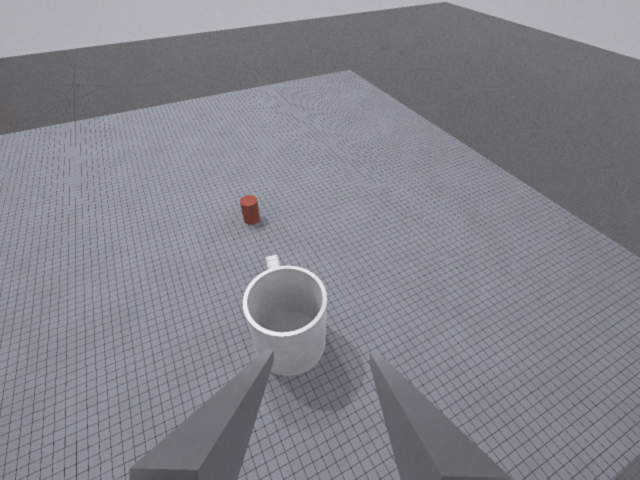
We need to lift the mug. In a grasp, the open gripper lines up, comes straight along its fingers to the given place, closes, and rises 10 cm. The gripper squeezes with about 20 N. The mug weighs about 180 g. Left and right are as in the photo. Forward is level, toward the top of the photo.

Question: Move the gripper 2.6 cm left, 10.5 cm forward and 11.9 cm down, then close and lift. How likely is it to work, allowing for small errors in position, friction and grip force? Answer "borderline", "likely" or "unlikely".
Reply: unlikely

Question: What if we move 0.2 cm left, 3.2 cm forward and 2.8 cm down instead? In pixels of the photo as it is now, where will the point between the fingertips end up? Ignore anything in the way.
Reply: (318, 325)

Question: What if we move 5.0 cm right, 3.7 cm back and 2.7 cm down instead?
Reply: (433, 462)

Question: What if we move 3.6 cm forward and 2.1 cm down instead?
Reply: (321, 312)

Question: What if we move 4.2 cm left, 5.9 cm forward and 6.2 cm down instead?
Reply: (261, 315)
